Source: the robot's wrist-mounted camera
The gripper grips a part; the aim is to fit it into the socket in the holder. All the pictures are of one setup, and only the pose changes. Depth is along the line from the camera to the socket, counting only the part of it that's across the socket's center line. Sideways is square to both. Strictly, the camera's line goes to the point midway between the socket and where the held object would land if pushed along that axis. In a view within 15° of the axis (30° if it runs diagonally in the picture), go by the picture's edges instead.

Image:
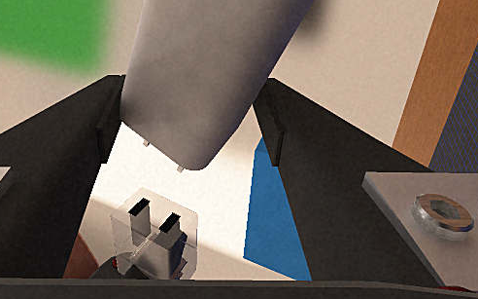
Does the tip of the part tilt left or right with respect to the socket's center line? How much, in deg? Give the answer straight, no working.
left, 15°

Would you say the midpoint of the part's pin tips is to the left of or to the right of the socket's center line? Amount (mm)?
right, 4.8 mm

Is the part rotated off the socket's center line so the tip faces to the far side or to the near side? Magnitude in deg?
far side, 16°

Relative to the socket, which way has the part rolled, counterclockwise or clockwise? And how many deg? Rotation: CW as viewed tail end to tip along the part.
counterclockwise, 1°

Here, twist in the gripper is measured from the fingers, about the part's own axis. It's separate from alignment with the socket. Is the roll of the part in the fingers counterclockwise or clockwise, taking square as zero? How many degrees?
clockwise, 32°

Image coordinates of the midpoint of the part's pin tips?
[167, 153]

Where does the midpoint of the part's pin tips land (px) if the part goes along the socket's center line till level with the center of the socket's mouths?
[168, 213]

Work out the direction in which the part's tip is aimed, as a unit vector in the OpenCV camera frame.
[-0.31, 0.73, 0.61]

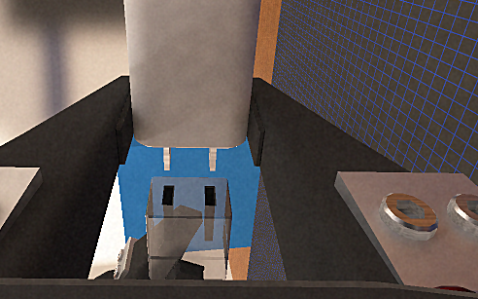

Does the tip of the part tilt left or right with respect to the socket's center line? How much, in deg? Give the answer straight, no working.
0°

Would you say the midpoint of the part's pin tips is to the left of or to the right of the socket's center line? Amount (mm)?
0.0 mm

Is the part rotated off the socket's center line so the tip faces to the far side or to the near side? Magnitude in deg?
0°

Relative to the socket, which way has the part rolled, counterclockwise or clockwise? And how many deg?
0°

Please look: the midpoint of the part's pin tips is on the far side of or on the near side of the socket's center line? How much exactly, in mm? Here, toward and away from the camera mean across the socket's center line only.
0.0 mm

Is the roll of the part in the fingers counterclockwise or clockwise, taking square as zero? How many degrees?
0°

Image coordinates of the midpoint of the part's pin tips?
[189, 164]

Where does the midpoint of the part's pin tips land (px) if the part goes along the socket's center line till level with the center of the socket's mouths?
[189, 195]

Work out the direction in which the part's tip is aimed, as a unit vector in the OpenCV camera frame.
[-0.02, 0.90, 0.45]

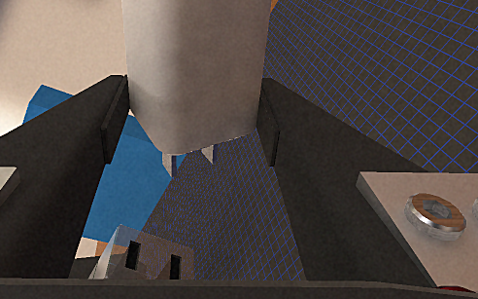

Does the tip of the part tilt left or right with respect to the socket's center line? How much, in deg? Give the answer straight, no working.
right, 24°

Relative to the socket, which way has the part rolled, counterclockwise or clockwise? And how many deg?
counterclockwise, 27°

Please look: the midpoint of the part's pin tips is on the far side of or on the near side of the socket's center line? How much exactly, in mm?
far side, 13.7 mm

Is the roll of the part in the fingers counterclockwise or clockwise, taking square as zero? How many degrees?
counterclockwise, 27°

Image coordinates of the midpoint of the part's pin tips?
[189, 164]

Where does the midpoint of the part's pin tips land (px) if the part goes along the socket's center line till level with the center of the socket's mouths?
[156, 216]

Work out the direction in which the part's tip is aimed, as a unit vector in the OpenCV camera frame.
[-0.02, 0.90, 0.45]
